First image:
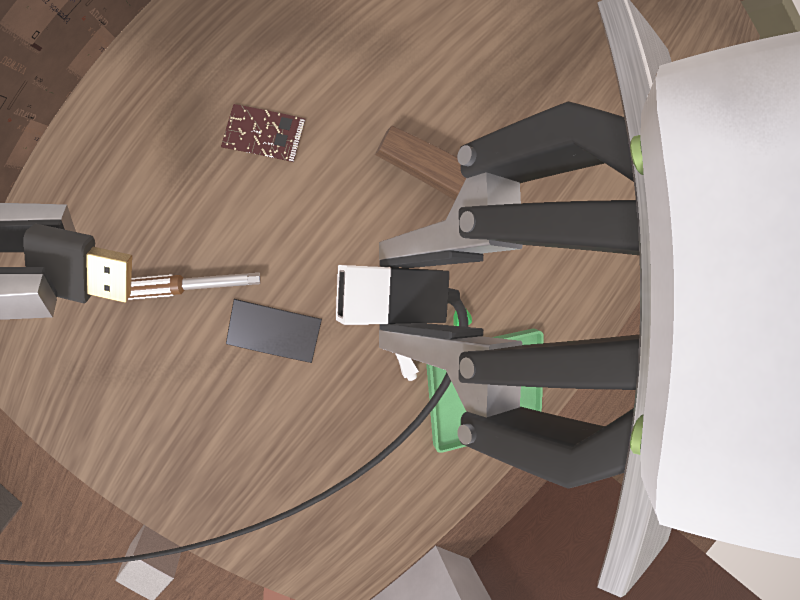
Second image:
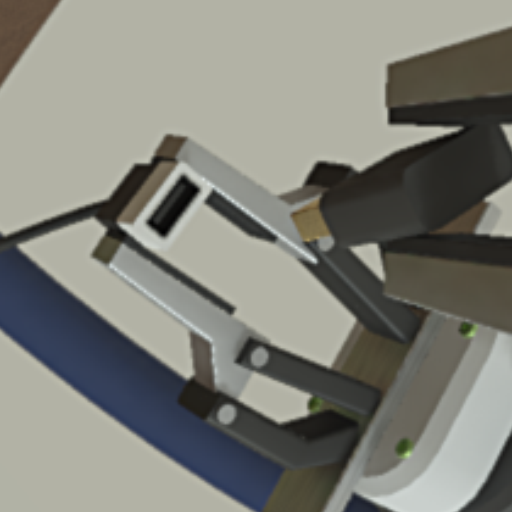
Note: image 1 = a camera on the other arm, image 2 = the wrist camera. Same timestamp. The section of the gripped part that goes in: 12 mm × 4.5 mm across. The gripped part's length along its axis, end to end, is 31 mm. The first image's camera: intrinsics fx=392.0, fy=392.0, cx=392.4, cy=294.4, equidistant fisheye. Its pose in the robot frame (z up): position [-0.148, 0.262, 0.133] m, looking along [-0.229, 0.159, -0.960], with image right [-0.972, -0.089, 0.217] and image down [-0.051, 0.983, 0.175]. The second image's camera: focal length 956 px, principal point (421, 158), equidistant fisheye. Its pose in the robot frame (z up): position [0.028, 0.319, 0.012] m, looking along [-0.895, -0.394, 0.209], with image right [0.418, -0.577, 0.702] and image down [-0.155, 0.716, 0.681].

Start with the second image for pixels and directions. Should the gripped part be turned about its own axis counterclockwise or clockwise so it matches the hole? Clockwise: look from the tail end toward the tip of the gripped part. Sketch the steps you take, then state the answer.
Across its tip, its midline runs from (320, 196) to (333, 224)
Matched to the hole, that would run from (315, 200) to (338, 219)
So it's rolled about 26° clockwise
Answer: counterclockwise

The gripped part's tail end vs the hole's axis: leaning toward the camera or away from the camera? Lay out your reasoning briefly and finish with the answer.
If it were straight, the gripped part would be seen about 28° from end-on
It's seen about 32° from end-on
Its tail end leans 32 - 28 = 4° away from the camera, so its tip points toward the camera
Answer: away

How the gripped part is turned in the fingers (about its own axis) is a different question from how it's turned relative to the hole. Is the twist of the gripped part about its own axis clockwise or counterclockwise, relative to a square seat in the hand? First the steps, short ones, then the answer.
Across its tip, its midline runs from (320, 196) to (333, 224)
Square in the fingers, that would run from (325, 194) to (328, 225)
So it's rolled about 25° counterclockwise
Answer: counterclockwise

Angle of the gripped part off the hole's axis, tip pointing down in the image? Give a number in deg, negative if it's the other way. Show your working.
Tip at (327, 210)
30 mm back along its center line: (456, 175)
If it were straight, that would be at (445, 217)
The difference has a component of 43.7 px up in the image
At about 8.43 px/mm, that's 43.7 / 8.43 = 5.2 mm
Its tail end leans asin(5.2 / 30) = 10° that way, so its tip points down in the image
Answer: 10

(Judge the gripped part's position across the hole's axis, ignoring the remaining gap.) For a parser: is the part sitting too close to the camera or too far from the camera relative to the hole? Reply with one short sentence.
It is too far from the camera.

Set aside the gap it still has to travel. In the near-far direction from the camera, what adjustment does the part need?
Move it nearer the camera.
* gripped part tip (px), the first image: (129, 279)
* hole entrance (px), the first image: (341, 294)
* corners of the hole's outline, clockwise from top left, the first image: (339, 271), (344, 272), (342, 317), (337, 314)
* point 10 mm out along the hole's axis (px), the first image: (306, 293)
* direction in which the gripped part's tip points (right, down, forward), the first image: [0.91, 0.19, 0.37]
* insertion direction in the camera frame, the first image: [0.91, 0.01, 0.42]
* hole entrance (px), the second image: (173, 206)
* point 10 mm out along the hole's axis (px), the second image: (190, 207)
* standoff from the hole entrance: 58.9 mm
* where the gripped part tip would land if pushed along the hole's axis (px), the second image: (190, 200)
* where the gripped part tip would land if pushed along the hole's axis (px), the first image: (343, 283)

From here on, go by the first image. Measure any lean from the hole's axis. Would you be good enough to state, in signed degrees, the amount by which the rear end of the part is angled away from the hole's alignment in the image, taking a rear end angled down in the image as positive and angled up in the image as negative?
-10°

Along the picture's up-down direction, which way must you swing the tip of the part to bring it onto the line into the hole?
Upward
